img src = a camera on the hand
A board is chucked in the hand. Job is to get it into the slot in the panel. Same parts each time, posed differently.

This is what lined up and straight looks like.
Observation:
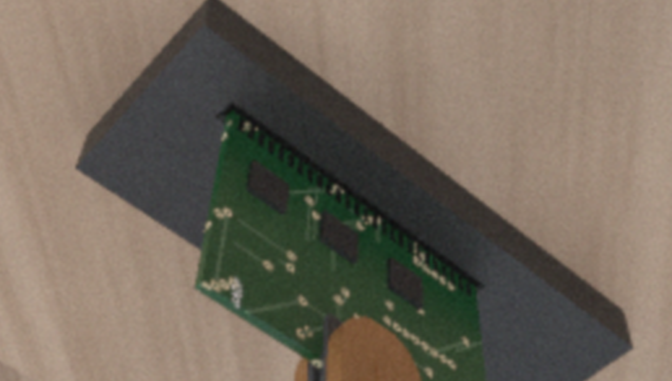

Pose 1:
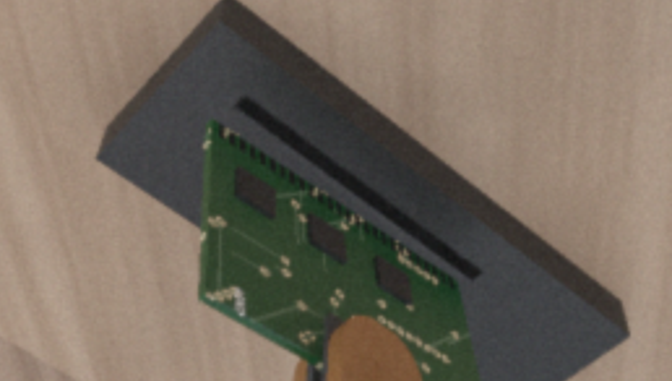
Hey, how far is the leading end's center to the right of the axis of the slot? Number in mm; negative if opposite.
-4.3

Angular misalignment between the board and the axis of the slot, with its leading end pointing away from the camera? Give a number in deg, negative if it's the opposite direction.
-1

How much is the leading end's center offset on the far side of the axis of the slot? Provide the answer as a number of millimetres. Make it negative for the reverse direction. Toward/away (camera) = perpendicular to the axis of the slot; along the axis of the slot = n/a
-3.5
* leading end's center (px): (339, 206)
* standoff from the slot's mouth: 7.9 mm
